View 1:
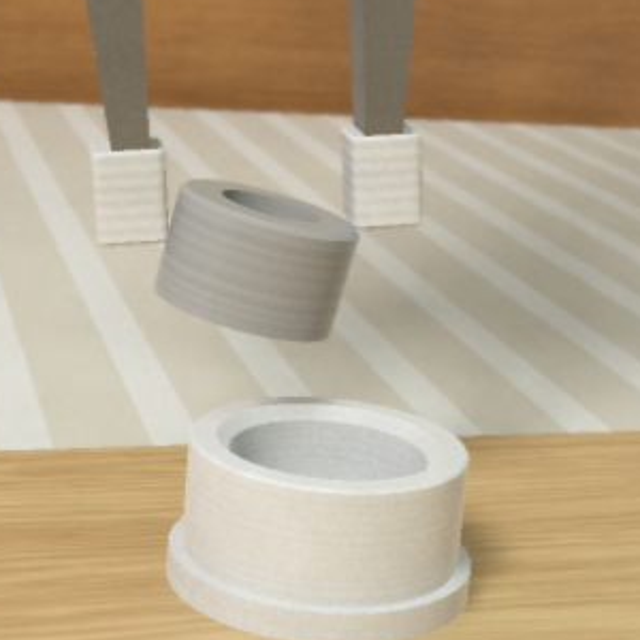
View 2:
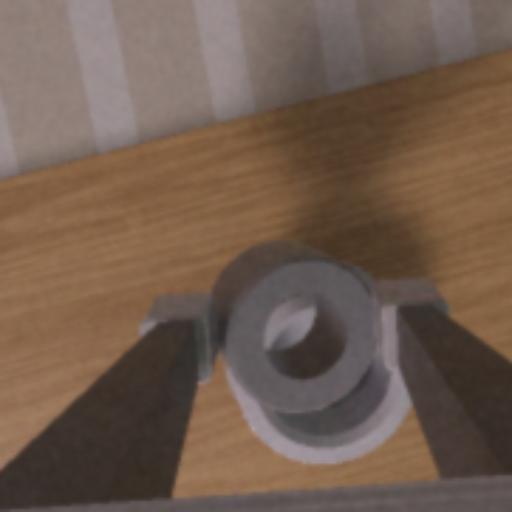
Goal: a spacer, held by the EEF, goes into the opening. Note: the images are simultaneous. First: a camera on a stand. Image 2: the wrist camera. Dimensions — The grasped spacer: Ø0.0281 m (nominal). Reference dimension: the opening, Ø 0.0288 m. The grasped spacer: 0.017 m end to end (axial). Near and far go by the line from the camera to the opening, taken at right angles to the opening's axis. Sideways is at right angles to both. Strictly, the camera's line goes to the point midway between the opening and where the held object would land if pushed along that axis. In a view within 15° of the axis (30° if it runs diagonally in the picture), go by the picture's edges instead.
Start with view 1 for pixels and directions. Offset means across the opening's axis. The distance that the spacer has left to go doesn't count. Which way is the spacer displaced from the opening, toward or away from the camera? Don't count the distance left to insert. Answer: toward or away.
away

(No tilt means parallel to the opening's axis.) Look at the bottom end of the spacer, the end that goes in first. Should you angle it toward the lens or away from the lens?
away
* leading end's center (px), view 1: (242, 308)
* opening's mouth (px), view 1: (329, 440)
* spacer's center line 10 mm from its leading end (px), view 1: (259, 247)
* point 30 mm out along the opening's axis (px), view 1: (348, 237)
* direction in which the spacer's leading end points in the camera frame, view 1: [-0.27, 0.94, 0.22]
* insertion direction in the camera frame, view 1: [-0.08, 0.97, 0.25]
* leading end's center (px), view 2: (278, 311)
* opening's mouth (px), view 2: (329, 377)
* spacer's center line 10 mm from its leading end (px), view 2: (294, 325)
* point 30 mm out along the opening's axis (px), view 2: (360, 439)
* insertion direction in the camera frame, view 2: [-0.14, -0.13, 0.98]
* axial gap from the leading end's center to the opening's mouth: 14 mm
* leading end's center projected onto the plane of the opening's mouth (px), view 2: (270, 293)
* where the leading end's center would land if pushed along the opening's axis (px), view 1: (235, 393)
